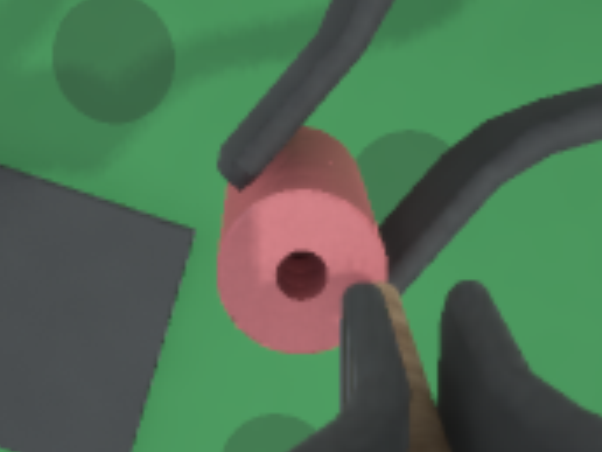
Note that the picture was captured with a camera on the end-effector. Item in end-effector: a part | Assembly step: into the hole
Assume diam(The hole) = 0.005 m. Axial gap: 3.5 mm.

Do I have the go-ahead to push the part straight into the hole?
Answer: No. Shift the part 0.0066 m left and 0.0027 m towards the camera. Then slide it straight in.
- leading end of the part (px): (377, 301)
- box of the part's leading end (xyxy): [355, 280, 399, 322]
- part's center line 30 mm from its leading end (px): (414, 436)
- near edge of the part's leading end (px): (374, 280)
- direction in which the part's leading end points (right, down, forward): [0.00, -0.41, 0.91]
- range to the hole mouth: 11.6 cm
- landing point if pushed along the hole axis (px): (374, 289)
